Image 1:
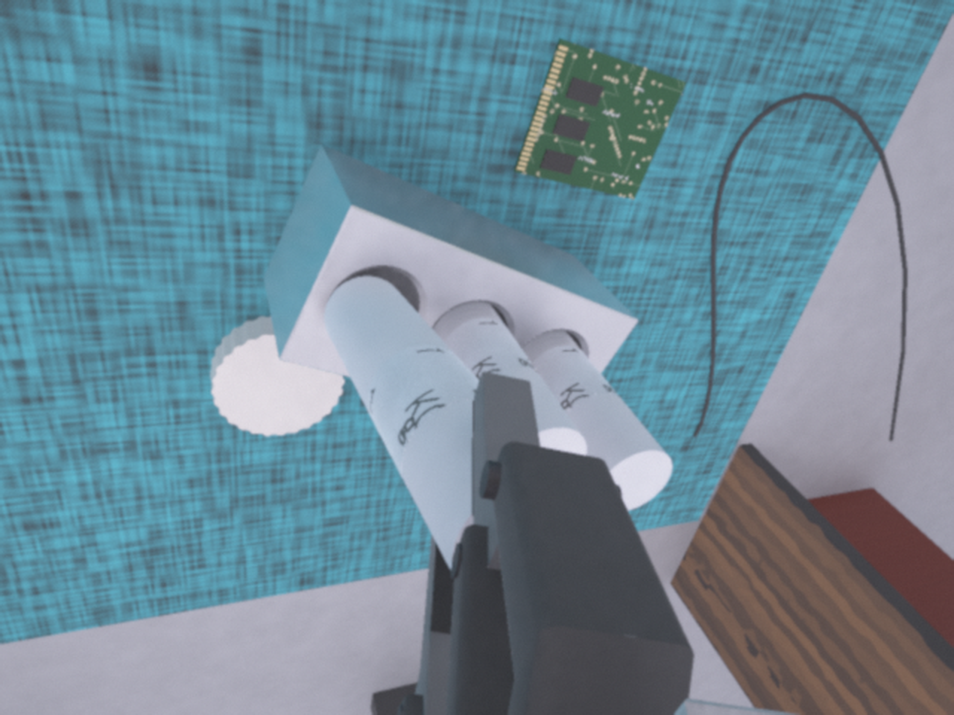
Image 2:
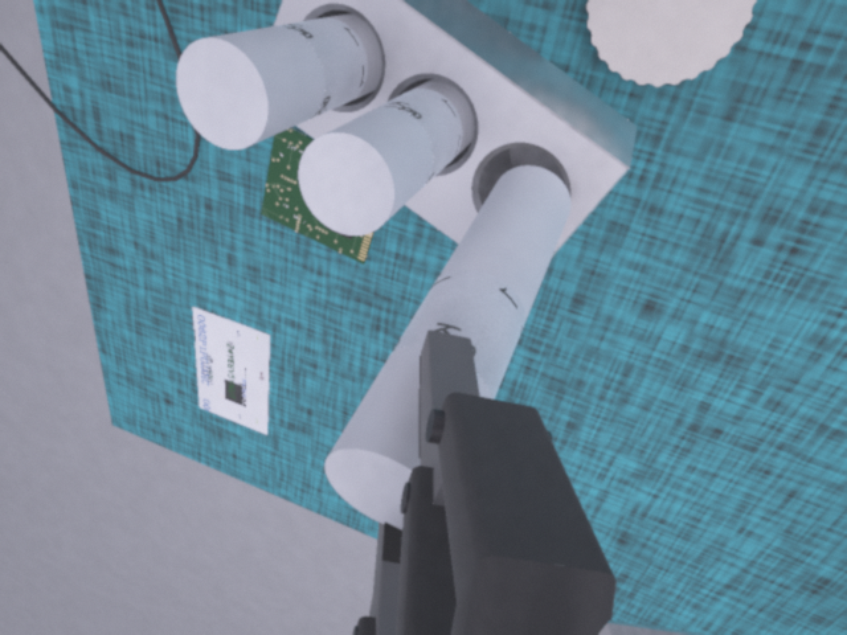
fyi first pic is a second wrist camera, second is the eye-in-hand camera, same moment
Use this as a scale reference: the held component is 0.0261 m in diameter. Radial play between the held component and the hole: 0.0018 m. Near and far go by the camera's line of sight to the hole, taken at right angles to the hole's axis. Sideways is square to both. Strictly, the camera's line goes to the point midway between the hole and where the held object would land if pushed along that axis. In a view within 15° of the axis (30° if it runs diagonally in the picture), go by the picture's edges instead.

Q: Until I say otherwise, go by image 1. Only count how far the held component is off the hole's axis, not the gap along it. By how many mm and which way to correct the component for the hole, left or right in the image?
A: 4.2 mm right

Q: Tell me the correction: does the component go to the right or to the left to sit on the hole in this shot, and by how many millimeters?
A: To the right, 4.2 millimeters

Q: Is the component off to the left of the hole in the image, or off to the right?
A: It's off to the left.

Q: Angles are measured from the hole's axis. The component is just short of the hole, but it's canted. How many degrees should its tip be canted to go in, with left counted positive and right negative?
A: -5°

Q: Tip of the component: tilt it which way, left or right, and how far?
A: 5° to the right

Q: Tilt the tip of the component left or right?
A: Right

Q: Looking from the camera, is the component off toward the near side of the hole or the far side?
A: Near side

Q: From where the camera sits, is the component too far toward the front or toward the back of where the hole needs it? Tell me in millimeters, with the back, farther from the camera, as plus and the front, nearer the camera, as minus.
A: -2.4 mm

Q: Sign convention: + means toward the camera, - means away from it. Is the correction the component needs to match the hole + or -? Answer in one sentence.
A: The correction is -.

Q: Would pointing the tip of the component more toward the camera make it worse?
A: No

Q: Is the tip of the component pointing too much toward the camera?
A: No
